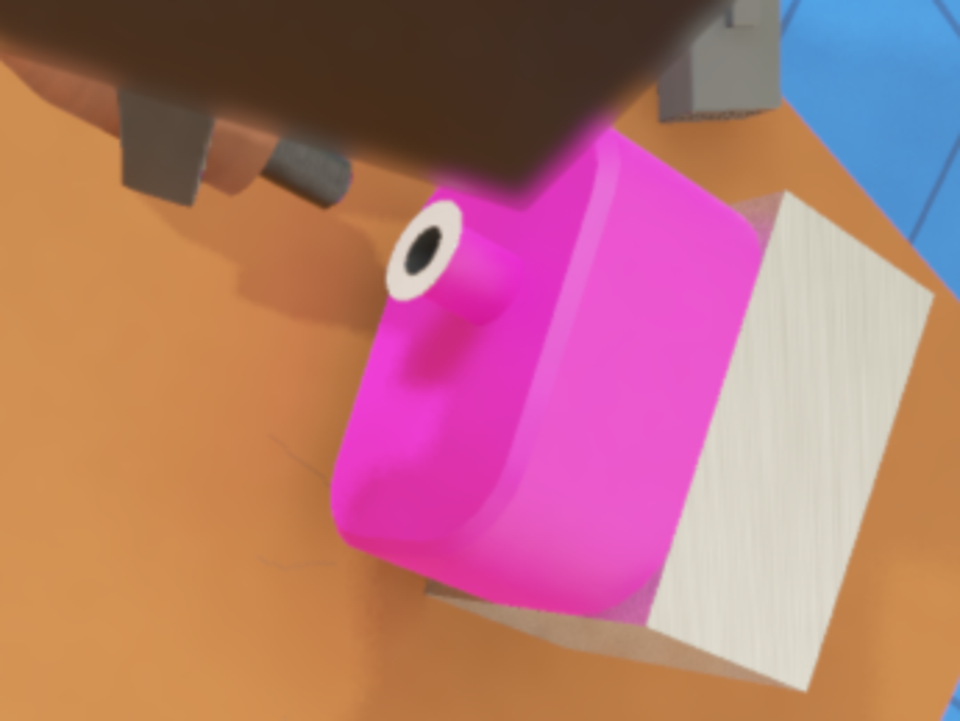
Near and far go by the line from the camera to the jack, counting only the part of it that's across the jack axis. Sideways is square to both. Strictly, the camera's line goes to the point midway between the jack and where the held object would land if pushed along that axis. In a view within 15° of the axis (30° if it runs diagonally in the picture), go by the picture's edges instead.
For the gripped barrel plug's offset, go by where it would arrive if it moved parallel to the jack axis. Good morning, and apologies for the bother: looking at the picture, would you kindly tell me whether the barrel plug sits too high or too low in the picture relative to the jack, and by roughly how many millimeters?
Too high, by 1.6 mm
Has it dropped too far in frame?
No
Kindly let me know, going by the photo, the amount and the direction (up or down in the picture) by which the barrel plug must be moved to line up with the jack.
Down, 1.6 mm
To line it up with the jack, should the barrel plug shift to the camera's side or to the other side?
the other side
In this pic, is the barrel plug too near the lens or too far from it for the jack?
Too near
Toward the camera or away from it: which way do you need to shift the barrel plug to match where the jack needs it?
Away
